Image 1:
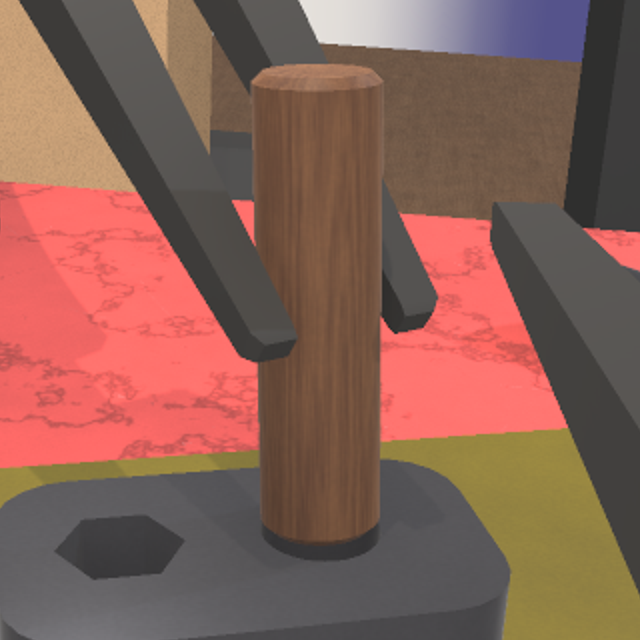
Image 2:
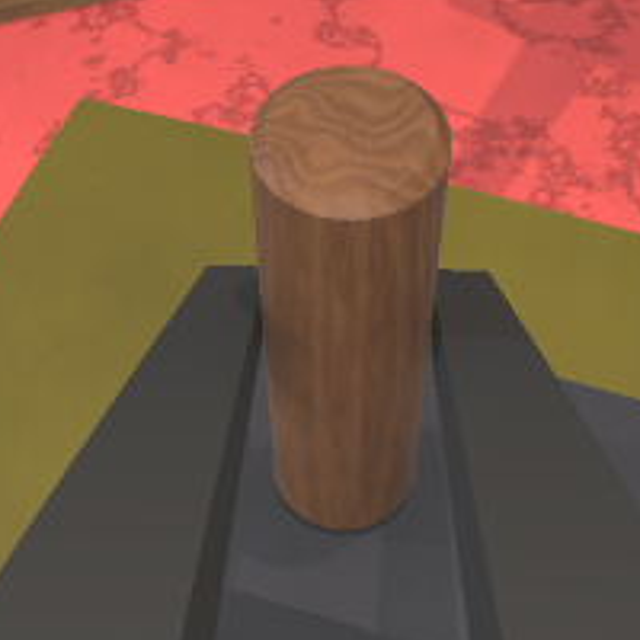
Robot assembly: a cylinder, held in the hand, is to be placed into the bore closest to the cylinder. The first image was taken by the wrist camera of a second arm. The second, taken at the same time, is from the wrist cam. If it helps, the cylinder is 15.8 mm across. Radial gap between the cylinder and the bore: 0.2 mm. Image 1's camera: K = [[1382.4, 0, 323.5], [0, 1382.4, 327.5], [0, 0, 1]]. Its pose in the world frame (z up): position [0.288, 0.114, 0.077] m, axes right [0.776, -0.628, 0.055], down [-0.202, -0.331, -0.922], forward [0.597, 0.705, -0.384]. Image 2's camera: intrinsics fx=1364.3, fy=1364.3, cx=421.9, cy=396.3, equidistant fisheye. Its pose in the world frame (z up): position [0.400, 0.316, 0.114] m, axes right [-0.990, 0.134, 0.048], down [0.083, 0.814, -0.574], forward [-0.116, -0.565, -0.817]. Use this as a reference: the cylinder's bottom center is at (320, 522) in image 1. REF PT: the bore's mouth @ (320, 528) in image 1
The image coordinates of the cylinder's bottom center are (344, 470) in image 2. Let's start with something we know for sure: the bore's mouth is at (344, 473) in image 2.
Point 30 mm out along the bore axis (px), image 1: (333, 319)
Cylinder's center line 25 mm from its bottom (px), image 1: (319, 343)
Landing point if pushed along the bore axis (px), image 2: (344, 474)
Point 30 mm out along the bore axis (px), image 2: (344, 309)
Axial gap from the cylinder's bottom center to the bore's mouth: 0.1 cm

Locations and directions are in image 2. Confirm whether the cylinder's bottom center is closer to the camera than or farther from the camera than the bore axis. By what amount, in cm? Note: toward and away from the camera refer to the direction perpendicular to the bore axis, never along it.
0.0 cm
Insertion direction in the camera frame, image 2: [-0.05, 0.57, 0.82]
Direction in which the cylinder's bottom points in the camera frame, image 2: [-0.06, 0.49, 0.87]
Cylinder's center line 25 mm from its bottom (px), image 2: (345, 357)

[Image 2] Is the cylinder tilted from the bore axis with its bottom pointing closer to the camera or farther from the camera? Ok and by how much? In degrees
6 deg farther
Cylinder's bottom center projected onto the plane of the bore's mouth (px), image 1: (320, 528)
